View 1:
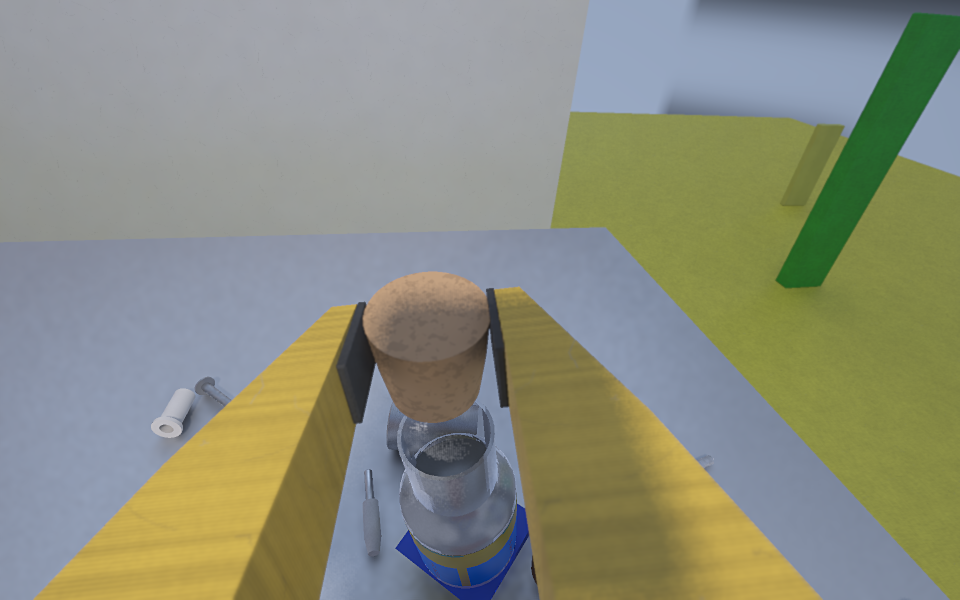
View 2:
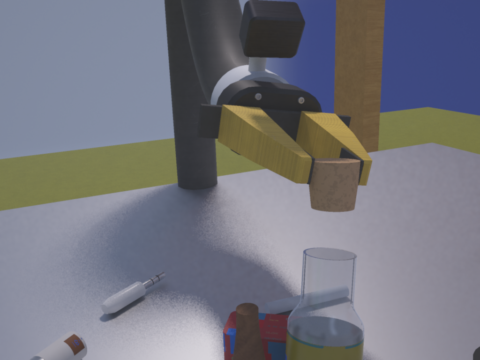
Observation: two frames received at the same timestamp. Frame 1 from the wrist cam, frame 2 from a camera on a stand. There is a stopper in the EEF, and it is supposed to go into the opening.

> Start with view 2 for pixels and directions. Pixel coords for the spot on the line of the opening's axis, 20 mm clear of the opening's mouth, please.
(331, 219)
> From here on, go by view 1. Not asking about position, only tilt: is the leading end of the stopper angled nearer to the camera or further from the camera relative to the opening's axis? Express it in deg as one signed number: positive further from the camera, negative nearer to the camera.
-1
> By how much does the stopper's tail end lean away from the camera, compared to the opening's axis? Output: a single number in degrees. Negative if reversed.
1
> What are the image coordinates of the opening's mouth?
(445, 432)
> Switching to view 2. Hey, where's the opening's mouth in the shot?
(329, 253)
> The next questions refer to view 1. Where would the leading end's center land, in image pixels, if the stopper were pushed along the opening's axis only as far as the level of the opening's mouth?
(445, 432)
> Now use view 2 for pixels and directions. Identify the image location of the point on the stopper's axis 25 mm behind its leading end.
(333, 164)
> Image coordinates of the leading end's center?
(332, 207)
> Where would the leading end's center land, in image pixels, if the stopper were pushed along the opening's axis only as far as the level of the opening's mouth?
(329, 253)
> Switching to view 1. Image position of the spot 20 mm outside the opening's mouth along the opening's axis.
(438, 397)
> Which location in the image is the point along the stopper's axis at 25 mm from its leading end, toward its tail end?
(428, 319)
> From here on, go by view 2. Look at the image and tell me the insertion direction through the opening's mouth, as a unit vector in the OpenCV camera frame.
[-0.04, 0.99, 0.09]
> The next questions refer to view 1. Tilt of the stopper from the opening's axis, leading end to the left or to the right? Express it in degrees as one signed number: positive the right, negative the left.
-3
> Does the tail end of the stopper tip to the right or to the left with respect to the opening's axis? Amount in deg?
right, 3°
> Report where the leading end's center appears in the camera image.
(435, 383)
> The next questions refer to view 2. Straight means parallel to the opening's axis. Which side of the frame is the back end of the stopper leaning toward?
Left
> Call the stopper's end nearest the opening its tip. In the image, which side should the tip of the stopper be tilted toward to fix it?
Left
